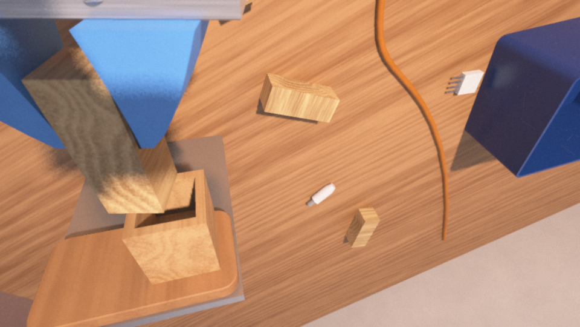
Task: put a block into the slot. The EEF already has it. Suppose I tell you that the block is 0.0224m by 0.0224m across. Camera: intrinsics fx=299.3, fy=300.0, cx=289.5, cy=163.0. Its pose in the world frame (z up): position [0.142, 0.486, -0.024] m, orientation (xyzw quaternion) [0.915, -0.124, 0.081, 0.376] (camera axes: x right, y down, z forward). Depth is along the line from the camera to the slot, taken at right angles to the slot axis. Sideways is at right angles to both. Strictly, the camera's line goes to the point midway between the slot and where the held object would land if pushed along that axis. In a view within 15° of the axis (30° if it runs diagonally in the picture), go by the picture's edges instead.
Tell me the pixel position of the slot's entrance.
[167, 200]
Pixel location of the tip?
[145, 192]
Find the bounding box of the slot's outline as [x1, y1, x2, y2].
[134, 176, 195, 228]
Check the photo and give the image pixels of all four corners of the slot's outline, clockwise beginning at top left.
[140, 185], [194, 176], [195, 217], [134, 228]
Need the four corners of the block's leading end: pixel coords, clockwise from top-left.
[129, 174], [177, 174], [164, 213], [109, 213]
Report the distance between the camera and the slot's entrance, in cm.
15.8 cm
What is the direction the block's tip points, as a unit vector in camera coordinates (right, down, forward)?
[-0.01, 0.73, 0.69]
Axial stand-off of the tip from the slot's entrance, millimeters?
12.9 mm
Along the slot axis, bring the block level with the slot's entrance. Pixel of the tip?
[154, 211]
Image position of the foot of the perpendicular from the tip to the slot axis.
[159, 182]
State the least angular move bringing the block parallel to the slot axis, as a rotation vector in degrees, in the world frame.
[0, 0, 0]
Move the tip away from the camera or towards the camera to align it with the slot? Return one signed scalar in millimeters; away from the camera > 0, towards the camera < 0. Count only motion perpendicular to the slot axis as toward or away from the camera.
3.2
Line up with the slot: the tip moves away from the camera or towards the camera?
away
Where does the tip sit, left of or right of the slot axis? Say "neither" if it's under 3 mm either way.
left
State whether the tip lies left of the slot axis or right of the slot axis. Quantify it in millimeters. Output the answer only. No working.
left, 6.9 mm
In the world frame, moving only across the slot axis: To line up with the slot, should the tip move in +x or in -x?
+x
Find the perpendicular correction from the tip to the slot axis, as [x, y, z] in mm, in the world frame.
[5.3, -1.0, -5.4]
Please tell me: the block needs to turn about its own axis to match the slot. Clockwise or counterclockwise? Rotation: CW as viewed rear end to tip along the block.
counterclockwise
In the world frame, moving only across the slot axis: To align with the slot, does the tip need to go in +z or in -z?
-z
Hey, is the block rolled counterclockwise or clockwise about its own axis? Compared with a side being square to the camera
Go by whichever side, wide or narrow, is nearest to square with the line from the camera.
clockwise
